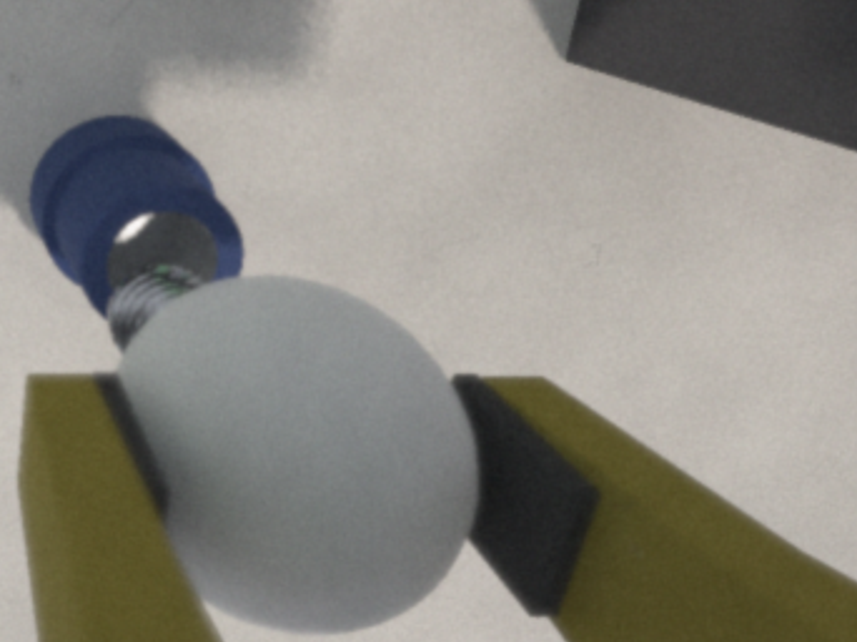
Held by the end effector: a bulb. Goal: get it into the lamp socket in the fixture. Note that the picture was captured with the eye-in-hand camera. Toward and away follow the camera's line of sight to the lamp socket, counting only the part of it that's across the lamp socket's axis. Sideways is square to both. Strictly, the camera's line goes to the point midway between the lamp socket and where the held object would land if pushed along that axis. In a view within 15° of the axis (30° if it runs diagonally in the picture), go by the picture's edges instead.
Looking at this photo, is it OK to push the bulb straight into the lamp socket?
No. Swing the bulb's rear end 5° left and 5° away from the camera, pivoting on its leading end. Move the bulb 4.0 mm right and 3.0 mm towards the camera. Then push it straight in.

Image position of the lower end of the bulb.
[158, 313]

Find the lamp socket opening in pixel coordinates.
[162, 263]

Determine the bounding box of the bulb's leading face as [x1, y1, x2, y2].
[106, 263, 210, 362]

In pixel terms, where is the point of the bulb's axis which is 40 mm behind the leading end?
[320, 492]

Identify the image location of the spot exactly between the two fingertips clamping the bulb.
[272, 427]

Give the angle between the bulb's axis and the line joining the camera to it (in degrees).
29°

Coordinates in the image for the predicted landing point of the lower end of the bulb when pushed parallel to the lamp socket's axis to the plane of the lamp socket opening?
[147, 296]

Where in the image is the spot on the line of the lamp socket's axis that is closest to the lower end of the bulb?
[174, 279]

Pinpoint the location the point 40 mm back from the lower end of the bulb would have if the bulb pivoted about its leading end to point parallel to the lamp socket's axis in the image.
[305, 538]
